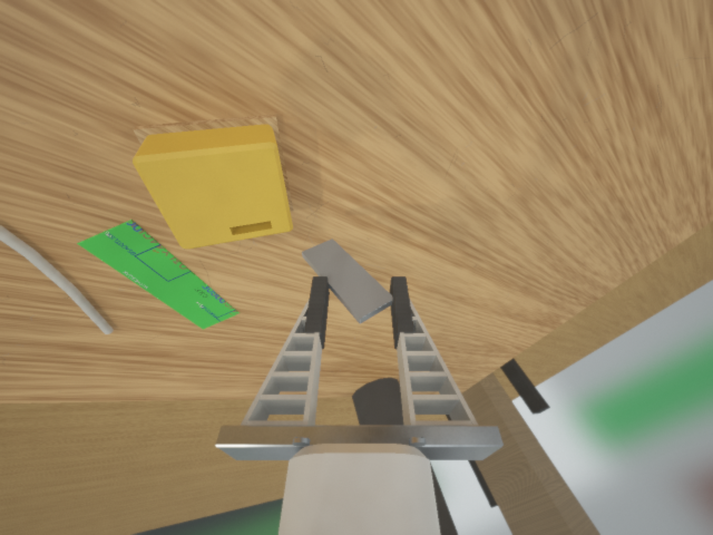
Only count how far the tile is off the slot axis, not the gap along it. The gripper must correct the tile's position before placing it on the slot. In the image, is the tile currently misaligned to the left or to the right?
To the right

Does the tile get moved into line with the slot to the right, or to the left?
left

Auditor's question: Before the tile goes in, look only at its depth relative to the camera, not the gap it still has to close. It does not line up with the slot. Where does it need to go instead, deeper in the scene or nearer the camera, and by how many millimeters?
Nearer the camera, 12 mm

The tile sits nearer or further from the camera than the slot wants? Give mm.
Further, 12 mm.

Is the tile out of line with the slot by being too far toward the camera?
No

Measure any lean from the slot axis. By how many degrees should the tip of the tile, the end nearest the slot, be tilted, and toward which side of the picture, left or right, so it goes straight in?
18° to the right

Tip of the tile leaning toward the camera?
No

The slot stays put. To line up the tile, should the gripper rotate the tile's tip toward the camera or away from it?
Rotate the tip 2° toward the camera.

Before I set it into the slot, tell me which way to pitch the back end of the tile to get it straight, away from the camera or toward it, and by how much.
Away from the camera by 2°
